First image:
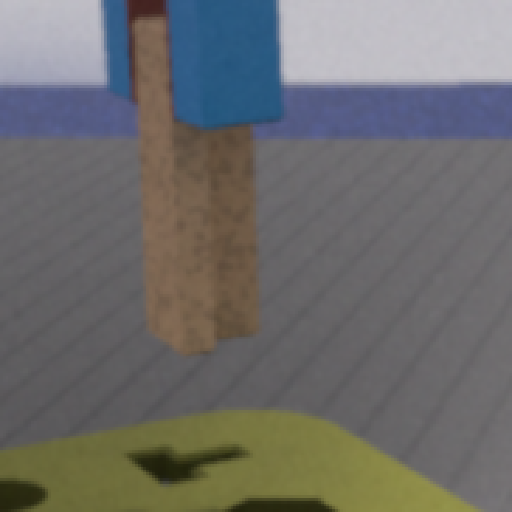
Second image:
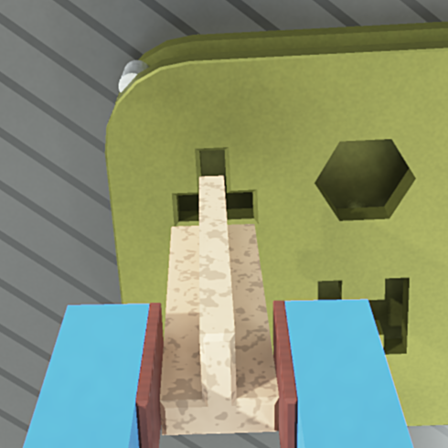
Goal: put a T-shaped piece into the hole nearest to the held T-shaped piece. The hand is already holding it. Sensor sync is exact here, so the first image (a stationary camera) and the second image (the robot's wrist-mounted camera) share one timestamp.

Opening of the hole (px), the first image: (194, 459)
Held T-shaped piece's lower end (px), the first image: (209, 338)
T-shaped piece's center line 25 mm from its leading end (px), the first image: (203, 158)
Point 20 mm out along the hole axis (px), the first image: (185, 319)
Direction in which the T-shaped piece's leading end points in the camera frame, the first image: [0.04, 0.96, 0.27]
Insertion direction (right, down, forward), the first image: [0.06, 0.97, 0.25]
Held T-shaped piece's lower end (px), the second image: (212, 213)
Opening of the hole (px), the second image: (214, 187)
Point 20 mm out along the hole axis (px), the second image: (213, 241)
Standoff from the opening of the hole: 16.7 mm
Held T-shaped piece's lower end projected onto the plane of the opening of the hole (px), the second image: (213, 170)
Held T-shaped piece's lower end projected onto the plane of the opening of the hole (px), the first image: (216, 455)

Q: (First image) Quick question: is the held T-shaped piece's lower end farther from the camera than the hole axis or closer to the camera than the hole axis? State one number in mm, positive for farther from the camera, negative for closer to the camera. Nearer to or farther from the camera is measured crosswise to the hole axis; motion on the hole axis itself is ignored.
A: 1.2

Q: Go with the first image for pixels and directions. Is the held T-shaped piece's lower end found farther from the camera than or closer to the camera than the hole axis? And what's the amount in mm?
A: Farther, 1.2 mm

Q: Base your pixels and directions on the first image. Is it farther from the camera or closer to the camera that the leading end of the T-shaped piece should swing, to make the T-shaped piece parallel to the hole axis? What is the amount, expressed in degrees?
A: Closer, 1°

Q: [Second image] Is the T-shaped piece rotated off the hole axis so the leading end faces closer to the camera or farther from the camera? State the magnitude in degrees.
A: Farther, 1°

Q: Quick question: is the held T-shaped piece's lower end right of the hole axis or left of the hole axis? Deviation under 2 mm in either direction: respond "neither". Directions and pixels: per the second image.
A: neither
